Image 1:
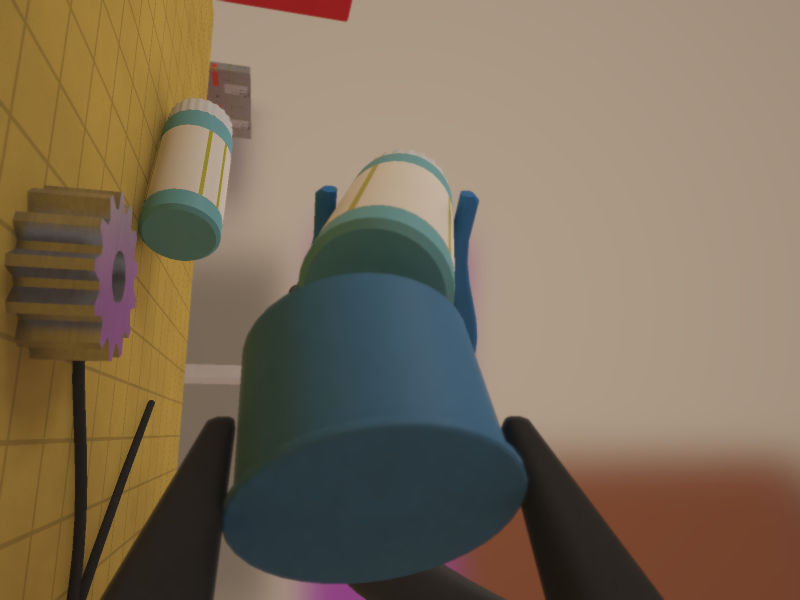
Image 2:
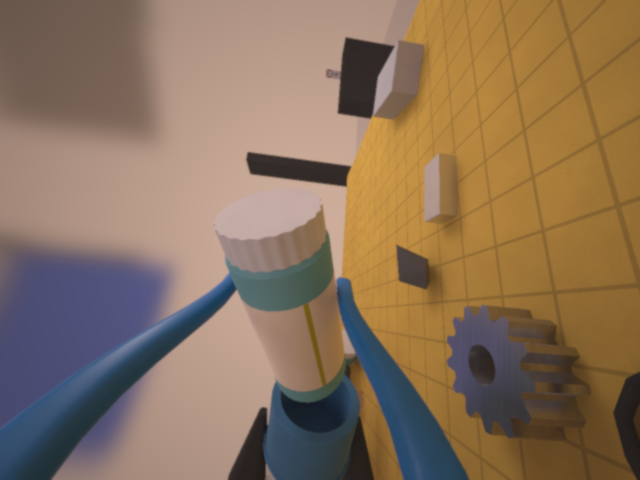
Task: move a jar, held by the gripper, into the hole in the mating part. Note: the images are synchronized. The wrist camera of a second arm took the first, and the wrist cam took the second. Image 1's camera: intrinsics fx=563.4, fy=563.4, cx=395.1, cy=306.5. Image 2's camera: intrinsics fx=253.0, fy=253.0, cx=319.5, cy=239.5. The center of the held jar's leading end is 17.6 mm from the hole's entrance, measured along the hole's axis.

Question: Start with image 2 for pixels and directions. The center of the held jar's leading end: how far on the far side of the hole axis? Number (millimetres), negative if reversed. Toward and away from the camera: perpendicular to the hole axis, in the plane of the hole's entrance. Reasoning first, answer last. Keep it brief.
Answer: Leading end at [310, 365], hole at [316, 395]
Gap along the axis ≈ 17.6 mm
Pushed straight in, it lands at [306, 389]
Its miss has a component of 3.6 px to the far side
Scale that way ≈ 1.58 px/mm
Offset = 3.6 / 1.58 = 2.3 mm
Final answer: +2.3

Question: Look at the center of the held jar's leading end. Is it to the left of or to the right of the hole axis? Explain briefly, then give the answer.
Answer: Leading end at [310, 365], hole at [316, 395]
Gap along the axis ≈ 17.6 mm
Pushed straight in, it lands at [306, 389]
Its miss has a component of 10.6 px left
Scale that way ≈ 1.79 px/mm
Offset = 10.6 / 1.79 = 5.9 mm
Final answer: left

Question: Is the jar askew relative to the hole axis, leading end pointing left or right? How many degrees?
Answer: 13° right

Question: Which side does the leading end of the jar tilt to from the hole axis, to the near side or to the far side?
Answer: far side
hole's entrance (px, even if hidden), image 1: [357, 359]
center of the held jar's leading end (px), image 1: [374, 297]
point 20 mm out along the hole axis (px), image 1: [349, 299]
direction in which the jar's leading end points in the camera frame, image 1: [-0.08, 0.43, -0.90]
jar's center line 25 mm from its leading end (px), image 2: [303, 337]
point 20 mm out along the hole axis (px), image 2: [321, 367]
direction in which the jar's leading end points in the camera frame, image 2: [0.13, 0.83, 0.55]
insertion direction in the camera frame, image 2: [-0.15, 0.94, 0.32]
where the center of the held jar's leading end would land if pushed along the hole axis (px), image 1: [384, 349]

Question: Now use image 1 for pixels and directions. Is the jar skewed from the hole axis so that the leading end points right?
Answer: no

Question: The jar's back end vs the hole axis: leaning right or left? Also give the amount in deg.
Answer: 12° right
